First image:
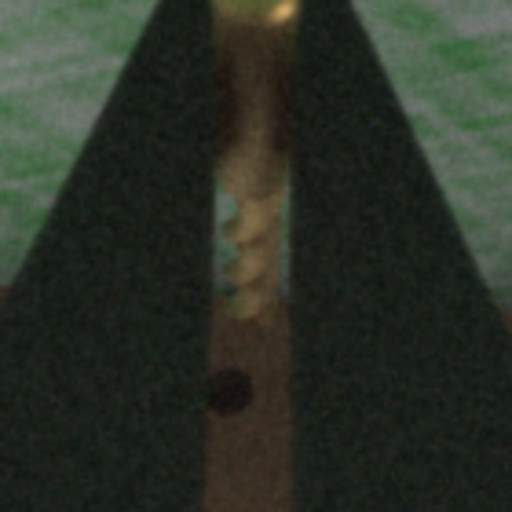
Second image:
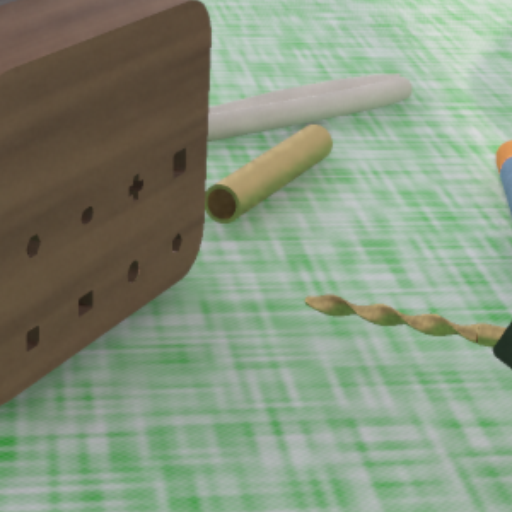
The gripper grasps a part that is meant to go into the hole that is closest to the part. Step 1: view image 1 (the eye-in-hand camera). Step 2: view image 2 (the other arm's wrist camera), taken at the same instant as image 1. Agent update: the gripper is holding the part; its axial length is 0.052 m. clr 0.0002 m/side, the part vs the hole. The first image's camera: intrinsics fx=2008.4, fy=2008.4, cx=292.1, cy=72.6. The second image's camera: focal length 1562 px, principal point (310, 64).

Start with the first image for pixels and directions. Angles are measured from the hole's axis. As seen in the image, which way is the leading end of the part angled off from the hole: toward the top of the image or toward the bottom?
top
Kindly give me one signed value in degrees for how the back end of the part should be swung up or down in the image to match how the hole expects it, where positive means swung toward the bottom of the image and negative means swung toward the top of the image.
-2°
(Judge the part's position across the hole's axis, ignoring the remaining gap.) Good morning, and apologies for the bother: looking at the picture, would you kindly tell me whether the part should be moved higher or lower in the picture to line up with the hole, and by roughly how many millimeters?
Higher, by 3.1 mm
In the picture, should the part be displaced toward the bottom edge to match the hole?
No
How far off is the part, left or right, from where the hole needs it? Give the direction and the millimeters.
1.5 mm right
